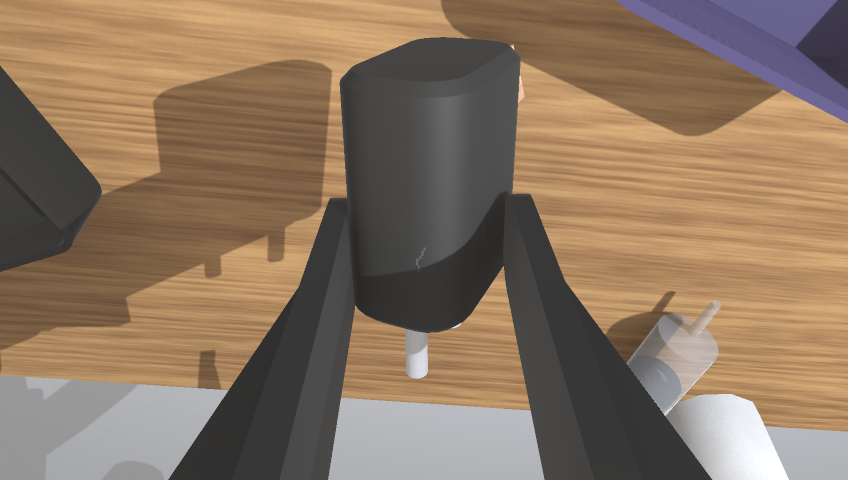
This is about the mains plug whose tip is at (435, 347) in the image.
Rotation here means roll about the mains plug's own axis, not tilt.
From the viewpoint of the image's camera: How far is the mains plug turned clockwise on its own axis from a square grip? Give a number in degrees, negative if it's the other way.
24

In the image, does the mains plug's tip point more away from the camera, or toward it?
away

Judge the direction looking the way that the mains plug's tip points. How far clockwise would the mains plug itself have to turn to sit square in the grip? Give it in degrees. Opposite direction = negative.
-24

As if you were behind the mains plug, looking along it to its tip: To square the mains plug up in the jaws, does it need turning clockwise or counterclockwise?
counterclockwise
